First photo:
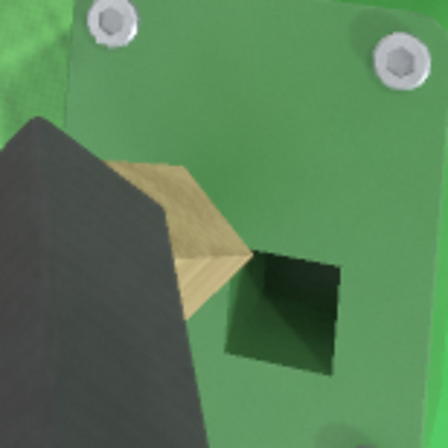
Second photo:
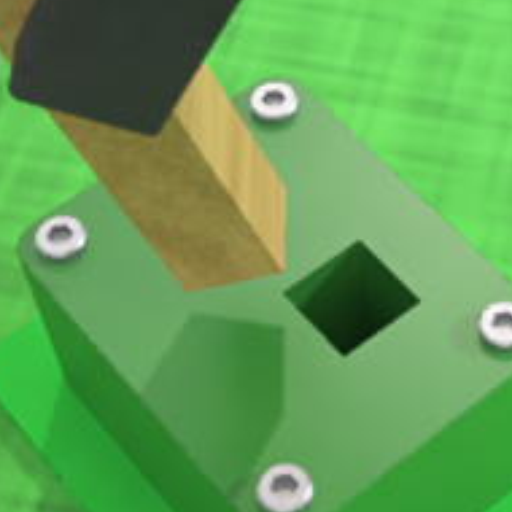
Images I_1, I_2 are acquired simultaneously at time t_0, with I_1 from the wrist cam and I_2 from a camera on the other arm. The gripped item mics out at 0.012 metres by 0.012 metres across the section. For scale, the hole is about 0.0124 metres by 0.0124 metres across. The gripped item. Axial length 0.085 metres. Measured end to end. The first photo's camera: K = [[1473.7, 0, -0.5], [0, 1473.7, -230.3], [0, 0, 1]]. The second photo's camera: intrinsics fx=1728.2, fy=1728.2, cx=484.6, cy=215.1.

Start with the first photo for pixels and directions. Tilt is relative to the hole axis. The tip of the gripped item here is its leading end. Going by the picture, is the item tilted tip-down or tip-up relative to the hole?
tip-down
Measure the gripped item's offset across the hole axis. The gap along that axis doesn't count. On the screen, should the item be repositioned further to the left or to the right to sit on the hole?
It should be repositioned further to the right.
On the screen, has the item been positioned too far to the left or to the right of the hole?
It has been positioned too far to the left.
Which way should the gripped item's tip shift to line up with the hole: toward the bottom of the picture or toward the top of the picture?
down
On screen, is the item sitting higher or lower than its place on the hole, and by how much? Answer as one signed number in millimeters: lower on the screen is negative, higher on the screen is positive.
+9.2 mm
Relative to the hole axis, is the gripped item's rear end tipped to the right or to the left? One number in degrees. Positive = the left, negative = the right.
11
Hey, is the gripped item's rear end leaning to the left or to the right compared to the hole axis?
left
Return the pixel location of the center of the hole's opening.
[281, 310]
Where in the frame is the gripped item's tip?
[182, 246]
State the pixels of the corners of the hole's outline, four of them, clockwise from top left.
[232, 245], [341, 266], [332, 376], [223, 352]
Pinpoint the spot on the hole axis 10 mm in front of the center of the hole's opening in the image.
[265, 337]
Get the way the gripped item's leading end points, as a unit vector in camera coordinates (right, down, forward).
[0.52, 0.25, 0.82]
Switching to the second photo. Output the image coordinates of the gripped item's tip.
[239, 243]
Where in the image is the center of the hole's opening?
[351, 297]
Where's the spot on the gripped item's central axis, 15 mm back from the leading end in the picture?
[186, 169]
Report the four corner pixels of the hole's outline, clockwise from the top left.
[281, 292], [359, 238], [422, 301], [343, 358]
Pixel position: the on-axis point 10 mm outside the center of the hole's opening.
[347, 251]
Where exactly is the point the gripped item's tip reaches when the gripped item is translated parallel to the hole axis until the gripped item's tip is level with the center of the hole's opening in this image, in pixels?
[249, 296]
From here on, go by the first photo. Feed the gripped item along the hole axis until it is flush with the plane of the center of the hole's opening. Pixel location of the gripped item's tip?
[206, 221]
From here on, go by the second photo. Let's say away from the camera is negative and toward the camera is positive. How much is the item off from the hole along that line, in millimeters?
-2.4 mm
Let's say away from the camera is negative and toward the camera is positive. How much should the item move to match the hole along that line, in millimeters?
+2.4 mm
